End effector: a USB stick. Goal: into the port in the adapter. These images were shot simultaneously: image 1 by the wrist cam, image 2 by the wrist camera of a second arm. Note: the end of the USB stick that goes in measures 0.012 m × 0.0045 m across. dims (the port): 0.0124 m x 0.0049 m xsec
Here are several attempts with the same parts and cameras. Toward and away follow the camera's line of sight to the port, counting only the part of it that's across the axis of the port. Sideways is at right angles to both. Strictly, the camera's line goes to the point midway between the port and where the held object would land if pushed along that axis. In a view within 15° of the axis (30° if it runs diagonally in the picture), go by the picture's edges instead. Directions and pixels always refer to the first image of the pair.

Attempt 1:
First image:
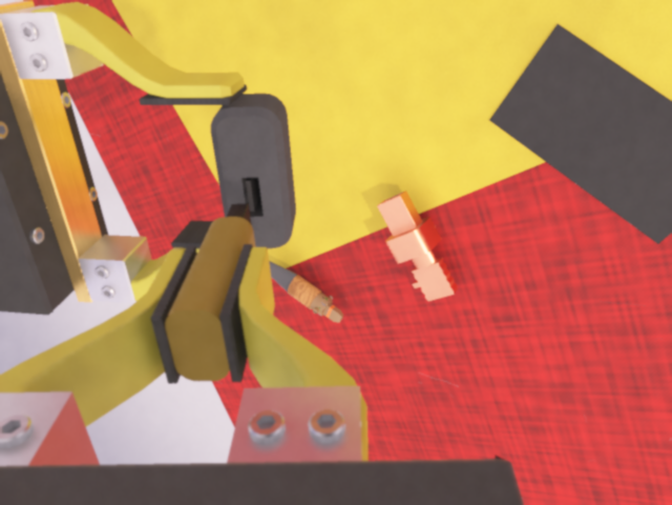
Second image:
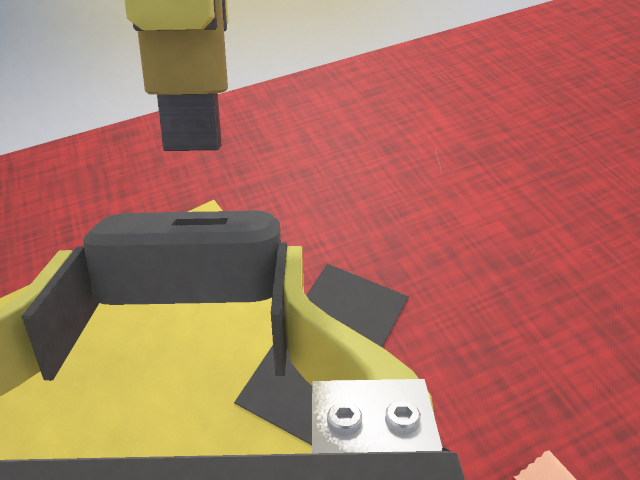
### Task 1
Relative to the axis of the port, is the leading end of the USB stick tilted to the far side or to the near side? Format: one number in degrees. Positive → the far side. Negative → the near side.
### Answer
0.0
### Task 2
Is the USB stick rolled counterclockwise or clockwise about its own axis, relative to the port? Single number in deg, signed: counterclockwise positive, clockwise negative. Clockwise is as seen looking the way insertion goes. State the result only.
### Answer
0.0
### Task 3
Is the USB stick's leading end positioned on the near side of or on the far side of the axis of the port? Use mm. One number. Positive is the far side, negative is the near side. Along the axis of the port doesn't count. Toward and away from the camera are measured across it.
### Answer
0.0
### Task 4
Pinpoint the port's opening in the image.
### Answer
(252, 197)
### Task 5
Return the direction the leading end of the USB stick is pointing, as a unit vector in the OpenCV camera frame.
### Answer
[0.02, -0.50, 0.87]
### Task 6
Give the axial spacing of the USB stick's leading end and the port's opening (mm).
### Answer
16.7

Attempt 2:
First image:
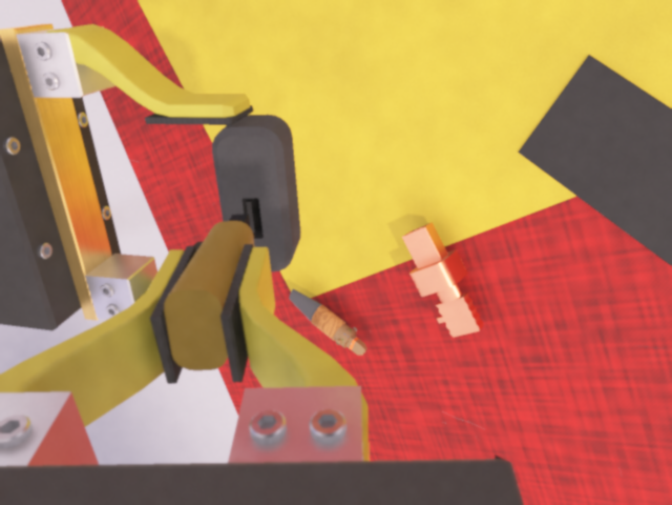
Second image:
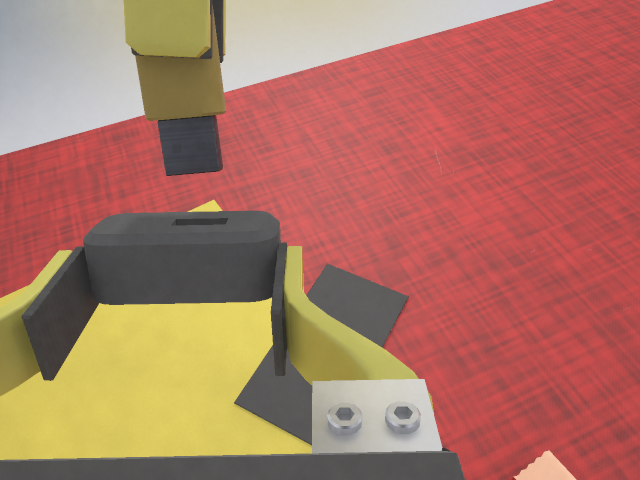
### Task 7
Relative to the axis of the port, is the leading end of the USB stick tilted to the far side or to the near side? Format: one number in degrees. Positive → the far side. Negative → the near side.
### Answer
6.4
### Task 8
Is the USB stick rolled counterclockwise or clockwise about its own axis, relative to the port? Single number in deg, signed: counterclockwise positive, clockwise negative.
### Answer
-0.5
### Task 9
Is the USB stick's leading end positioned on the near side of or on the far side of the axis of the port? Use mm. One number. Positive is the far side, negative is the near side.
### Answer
-0.1
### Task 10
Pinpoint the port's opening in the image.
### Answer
(252, 218)
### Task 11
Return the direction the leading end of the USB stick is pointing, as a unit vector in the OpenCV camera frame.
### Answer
[0.02, -0.38, 0.93]
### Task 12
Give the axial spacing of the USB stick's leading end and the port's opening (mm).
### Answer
11.4

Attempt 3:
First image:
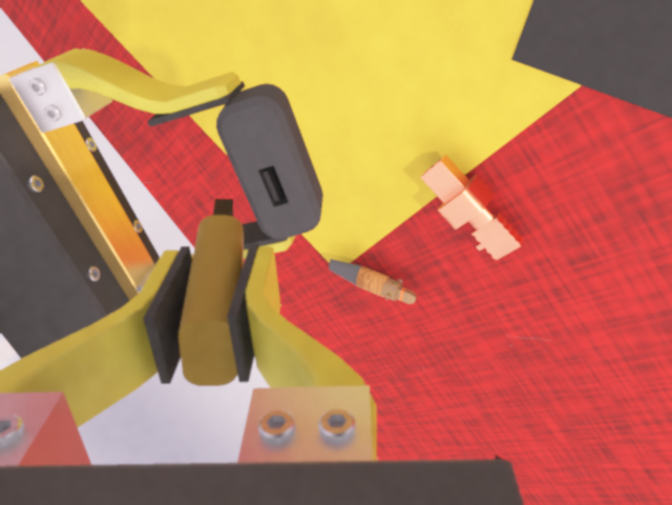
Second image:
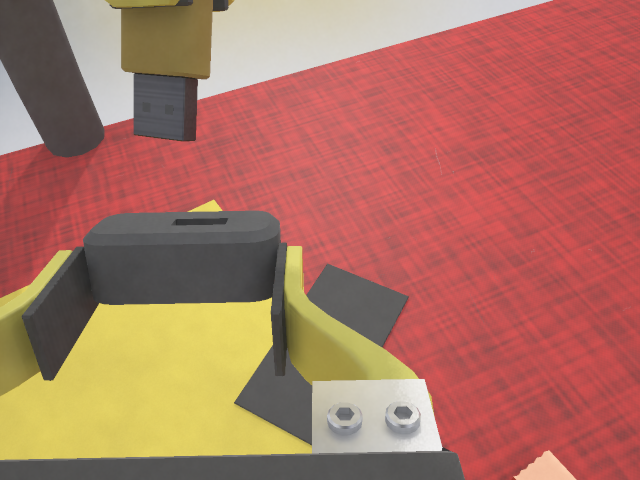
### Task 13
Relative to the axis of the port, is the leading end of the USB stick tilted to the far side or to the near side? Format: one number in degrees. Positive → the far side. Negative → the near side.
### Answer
-1.1
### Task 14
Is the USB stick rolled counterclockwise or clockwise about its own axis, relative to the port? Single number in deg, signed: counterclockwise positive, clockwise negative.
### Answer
-22.7
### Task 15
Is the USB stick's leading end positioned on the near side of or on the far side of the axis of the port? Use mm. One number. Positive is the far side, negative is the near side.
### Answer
3.9
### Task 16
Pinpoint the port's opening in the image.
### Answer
(273, 186)
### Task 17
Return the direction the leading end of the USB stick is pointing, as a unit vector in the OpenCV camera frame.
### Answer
[-0.10, -0.56, 0.82]
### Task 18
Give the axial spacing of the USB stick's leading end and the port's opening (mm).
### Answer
20.7

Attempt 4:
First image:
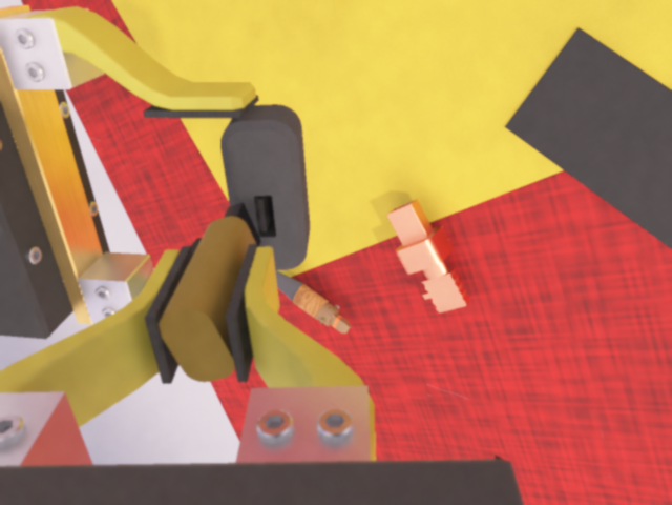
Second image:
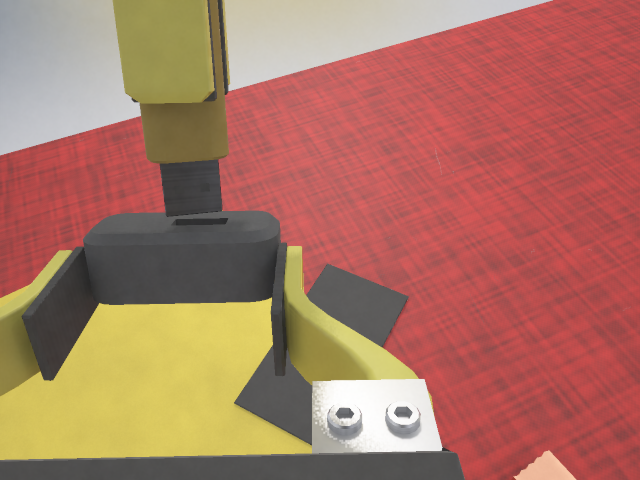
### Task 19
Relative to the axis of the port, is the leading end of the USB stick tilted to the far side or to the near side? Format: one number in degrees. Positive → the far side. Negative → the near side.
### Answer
-0.3
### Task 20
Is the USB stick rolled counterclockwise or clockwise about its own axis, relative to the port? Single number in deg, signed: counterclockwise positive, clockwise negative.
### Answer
16.2
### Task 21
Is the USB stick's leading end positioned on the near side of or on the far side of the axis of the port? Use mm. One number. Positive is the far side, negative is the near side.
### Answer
1.9
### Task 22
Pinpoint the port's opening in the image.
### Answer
(265, 216)
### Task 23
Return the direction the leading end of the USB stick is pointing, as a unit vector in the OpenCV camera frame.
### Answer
[0.04, -0.50, 0.86]
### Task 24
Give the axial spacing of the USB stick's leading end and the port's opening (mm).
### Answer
3.9

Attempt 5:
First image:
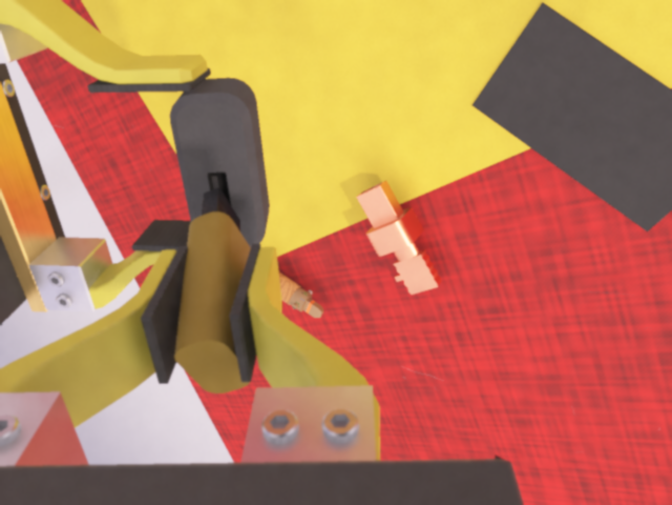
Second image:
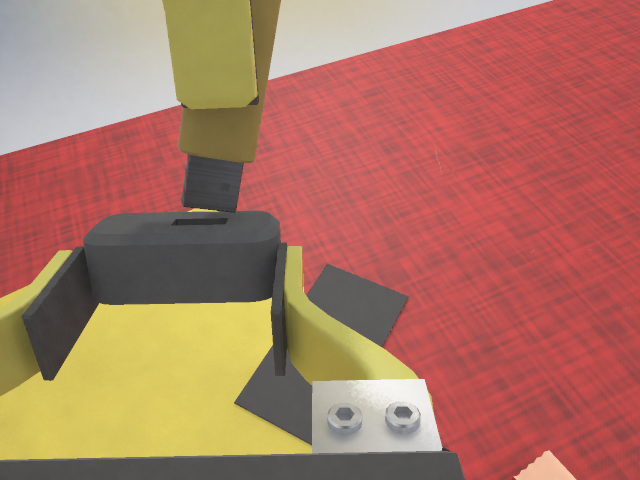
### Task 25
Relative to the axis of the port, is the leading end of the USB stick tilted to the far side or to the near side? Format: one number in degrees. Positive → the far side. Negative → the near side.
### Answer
-8.8
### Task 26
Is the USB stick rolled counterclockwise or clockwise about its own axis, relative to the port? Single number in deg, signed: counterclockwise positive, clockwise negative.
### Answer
17.9
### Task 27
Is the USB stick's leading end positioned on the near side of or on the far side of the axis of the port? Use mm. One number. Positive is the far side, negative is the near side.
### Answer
1.6
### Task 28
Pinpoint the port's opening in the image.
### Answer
(220, 194)
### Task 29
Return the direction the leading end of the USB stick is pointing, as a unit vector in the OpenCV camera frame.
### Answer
[-0.12, -0.68, 0.72]
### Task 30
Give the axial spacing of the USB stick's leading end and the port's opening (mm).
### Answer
3.1
